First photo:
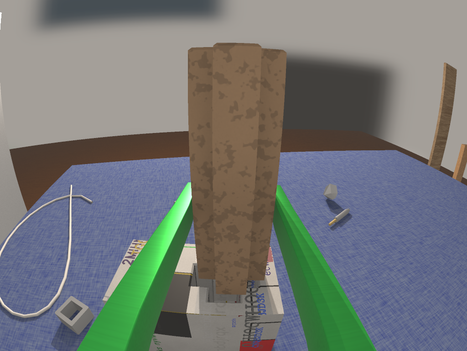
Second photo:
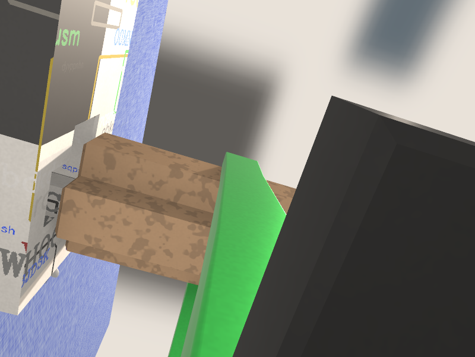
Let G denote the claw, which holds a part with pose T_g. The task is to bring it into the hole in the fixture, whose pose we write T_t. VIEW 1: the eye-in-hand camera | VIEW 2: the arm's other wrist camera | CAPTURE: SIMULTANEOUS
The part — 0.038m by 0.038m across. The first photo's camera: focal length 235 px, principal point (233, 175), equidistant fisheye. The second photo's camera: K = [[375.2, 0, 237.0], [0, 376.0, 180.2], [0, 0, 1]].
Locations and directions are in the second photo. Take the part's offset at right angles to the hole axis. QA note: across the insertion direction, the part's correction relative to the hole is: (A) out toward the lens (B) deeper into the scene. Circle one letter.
A
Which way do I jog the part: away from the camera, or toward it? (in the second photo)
toward
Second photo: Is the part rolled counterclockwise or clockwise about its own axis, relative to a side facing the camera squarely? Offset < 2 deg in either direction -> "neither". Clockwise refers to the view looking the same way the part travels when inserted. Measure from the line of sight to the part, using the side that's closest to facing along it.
counterclockwise
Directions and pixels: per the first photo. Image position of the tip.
(231, 271)
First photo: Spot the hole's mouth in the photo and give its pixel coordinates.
(224, 275)
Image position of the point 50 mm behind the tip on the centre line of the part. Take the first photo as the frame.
(233, 200)
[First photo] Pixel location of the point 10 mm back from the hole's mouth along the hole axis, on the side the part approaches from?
(224, 264)
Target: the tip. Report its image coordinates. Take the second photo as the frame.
(82, 189)
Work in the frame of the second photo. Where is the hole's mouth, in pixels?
(77, 179)
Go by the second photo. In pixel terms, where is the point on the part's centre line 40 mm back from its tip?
(197, 221)
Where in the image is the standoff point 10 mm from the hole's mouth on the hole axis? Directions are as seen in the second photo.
(107, 188)
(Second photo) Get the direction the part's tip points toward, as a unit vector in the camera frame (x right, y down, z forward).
[-0.96, -0.28, -0.09]
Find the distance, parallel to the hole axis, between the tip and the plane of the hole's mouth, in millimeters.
1.3 mm
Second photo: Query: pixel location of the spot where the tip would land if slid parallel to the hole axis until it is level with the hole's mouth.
(78, 188)
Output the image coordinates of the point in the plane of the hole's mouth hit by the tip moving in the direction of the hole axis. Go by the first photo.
(231, 273)
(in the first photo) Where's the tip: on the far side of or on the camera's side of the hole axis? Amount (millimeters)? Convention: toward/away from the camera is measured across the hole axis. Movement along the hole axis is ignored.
far side, 2.4 mm
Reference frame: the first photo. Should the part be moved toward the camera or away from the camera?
toward the camera
